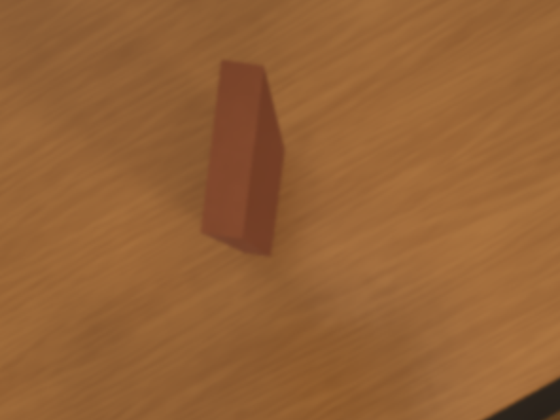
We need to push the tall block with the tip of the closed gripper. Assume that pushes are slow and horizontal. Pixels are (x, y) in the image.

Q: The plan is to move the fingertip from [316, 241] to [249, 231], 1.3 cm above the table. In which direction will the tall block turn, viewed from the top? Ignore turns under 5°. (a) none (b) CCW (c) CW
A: c
